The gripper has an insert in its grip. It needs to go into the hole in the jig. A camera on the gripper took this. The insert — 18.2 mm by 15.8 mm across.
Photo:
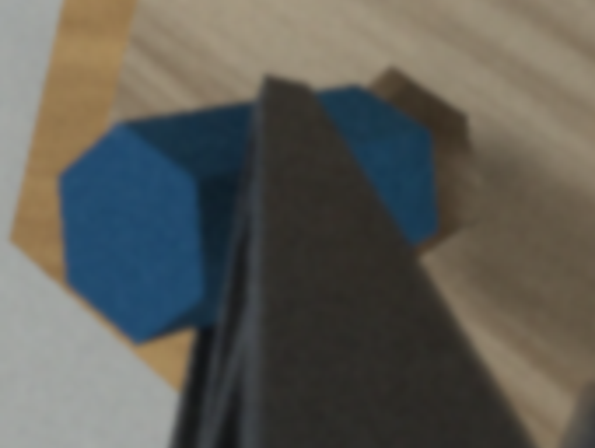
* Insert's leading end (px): (365, 179)
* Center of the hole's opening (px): (404, 165)
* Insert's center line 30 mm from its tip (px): (140, 231)
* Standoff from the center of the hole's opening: 6.0 mm
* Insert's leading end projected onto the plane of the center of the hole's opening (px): (406, 166)
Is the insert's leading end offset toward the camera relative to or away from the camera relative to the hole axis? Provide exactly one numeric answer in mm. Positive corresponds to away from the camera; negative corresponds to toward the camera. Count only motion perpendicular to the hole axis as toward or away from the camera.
-0.2
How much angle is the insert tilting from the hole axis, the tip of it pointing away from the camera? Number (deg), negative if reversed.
4
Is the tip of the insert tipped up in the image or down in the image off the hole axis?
Down
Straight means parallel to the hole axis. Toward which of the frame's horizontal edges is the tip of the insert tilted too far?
Toward the bottom edge
